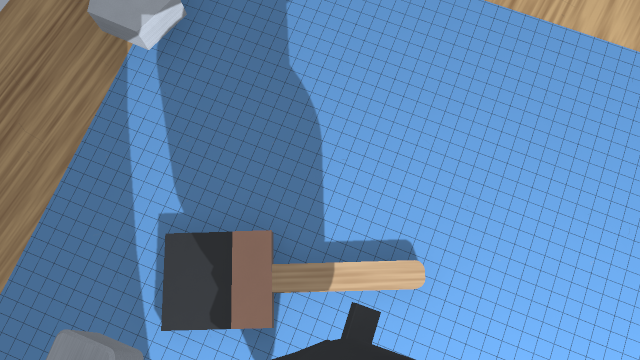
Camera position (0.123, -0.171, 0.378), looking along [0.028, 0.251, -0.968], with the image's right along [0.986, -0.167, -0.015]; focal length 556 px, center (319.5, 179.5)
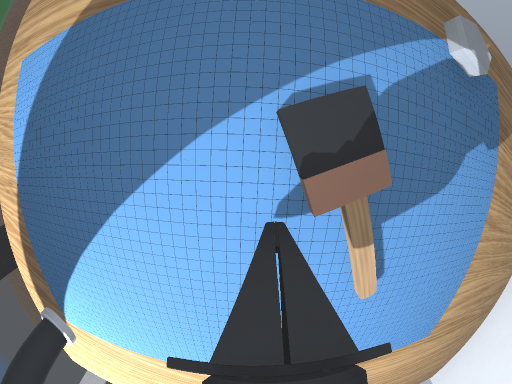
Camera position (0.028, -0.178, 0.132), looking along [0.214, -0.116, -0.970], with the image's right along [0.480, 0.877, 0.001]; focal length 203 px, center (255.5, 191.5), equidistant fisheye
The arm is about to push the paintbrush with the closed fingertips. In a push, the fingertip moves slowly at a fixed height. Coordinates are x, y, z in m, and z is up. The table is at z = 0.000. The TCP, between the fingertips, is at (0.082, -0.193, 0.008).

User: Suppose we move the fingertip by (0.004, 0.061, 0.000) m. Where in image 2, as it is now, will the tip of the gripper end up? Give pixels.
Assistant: (354, 188)

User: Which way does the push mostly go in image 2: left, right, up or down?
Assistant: right

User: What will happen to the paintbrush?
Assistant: It slides along with almost no turn.
